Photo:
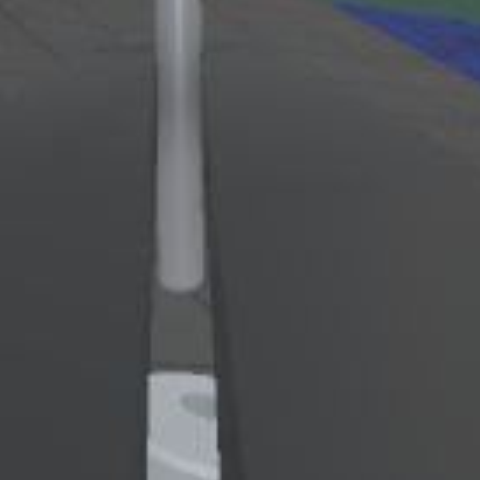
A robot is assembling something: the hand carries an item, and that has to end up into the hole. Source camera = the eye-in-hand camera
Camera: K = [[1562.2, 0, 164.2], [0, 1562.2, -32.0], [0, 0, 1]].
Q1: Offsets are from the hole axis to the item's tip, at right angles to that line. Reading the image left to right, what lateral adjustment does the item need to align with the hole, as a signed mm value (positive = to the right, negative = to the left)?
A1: +5 mm
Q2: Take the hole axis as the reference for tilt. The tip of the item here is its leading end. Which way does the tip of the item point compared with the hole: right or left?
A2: Right
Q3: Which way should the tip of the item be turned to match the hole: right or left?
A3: Left
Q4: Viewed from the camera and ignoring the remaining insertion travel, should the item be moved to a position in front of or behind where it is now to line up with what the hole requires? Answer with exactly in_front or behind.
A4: behind
